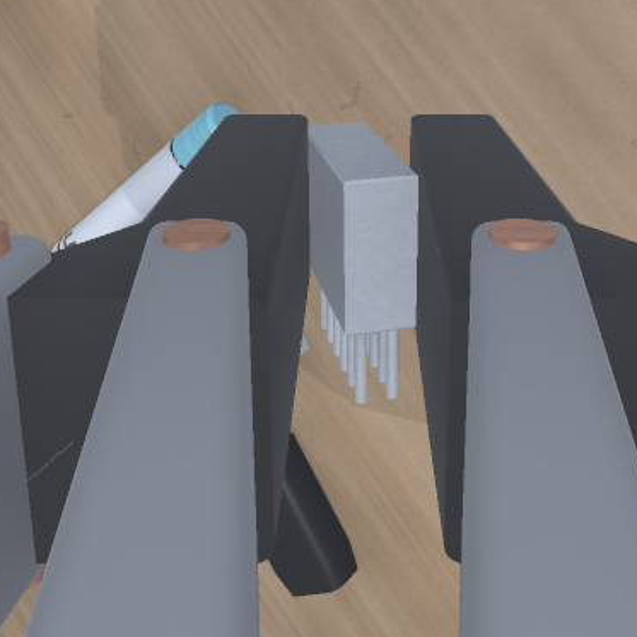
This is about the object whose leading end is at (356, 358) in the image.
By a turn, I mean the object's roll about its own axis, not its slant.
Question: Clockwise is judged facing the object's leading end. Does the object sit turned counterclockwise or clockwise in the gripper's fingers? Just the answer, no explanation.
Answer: clockwise
